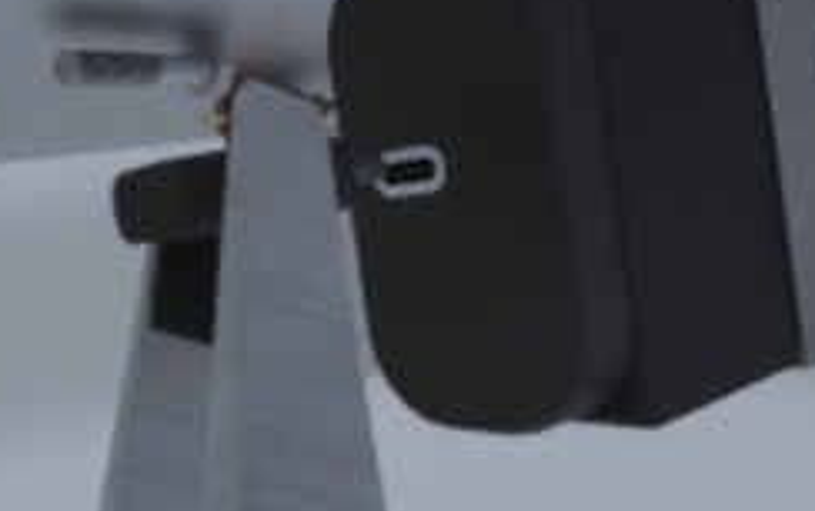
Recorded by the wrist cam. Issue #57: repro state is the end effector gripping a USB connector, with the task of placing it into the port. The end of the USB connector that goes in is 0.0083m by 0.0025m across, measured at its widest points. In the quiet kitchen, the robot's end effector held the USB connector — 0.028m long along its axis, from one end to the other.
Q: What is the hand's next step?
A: Twist the USB connector 2.6° clockwise, as seen from its back end. Move the USB connector 0.7 mm toward the bottom of the picture and 1.6 mm to the far side. Then guide it straight in.

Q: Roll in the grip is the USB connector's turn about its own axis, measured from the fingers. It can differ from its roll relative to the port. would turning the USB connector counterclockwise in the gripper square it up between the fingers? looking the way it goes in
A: yes

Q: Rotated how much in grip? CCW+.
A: -25.7°

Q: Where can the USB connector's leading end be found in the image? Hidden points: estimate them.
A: (361, 172)

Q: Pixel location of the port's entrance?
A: (408, 171)

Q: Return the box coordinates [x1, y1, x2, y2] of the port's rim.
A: [381, 156, 436, 186]

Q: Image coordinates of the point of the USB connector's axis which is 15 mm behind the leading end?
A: (254, 188)

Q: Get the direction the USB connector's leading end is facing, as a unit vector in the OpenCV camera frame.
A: [0.79, -0.14, 0.59]

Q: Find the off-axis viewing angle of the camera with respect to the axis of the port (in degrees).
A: 43.0

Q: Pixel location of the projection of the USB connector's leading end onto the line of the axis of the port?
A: (352, 180)

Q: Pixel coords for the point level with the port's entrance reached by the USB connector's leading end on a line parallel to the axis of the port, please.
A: (417, 164)
